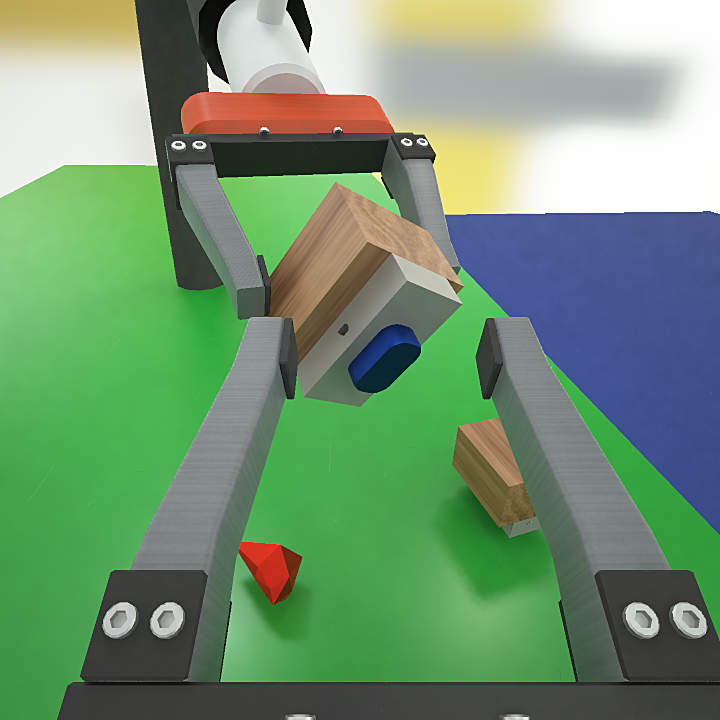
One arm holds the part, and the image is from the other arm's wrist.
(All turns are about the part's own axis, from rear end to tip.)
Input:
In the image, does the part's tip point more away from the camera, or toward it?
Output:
Toward

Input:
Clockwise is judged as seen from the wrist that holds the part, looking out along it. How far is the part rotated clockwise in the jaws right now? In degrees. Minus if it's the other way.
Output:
-30

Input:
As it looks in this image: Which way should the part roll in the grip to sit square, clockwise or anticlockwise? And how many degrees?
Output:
Anticlockwise, 30°

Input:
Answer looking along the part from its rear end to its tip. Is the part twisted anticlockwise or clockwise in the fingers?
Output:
Anticlockwise
